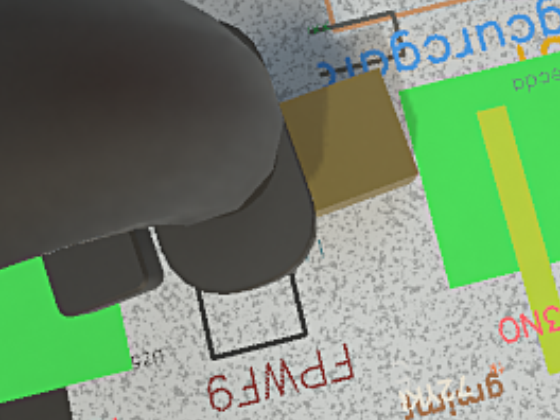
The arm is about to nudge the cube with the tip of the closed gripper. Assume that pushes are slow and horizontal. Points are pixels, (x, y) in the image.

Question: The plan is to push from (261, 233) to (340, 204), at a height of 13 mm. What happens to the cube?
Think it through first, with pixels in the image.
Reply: In the image, it goes mostly right.
The center of mass is at (345, 146).
The push's line passes below the center of mass.
Pushing right, below the center of mass, turns it counterclockwise.
Answer: It slides, and turns counterclockwise by about 20° (seen from above).
